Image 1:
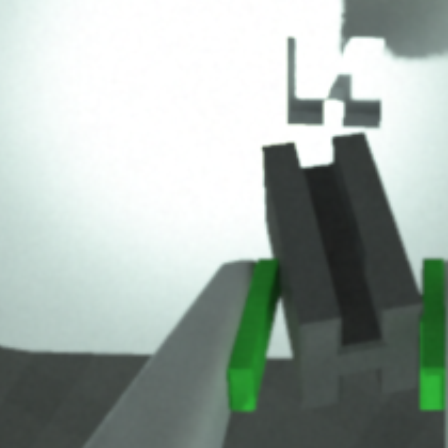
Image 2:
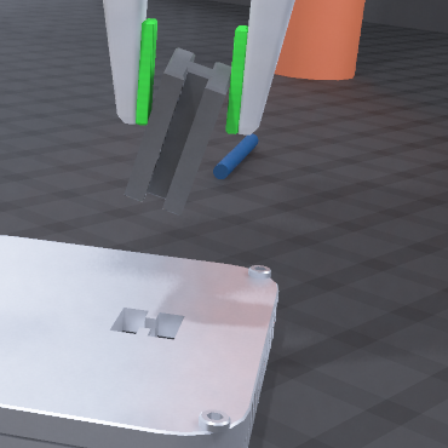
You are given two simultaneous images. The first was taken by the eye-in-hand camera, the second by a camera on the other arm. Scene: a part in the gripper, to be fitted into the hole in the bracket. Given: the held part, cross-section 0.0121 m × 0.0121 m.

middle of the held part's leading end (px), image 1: [313, 175]
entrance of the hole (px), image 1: [334, 83]
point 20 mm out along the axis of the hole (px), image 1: [320, 140]
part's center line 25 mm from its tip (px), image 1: [356, 334]
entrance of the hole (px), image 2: [148, 322]
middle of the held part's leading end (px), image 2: [157, 192]
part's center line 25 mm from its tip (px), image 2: [195, 85]
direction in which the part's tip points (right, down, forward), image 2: [-0.25, 0.75, 0.61]
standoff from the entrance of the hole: 29.2 mm
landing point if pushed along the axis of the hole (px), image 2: [147, 323]
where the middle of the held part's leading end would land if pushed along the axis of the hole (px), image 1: [334, 85]

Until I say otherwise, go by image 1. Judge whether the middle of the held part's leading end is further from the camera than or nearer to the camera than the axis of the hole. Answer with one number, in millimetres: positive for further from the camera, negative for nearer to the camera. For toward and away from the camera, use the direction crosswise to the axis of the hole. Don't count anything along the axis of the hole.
+0.4

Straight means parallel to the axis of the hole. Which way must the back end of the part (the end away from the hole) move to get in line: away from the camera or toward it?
Toward it

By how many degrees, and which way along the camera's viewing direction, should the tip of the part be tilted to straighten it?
11° away from the camera

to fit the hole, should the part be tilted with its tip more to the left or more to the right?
right

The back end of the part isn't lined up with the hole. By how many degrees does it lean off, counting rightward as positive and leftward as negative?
+18°

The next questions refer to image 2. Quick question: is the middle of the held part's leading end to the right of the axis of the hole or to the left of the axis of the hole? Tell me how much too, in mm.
0.0 mm
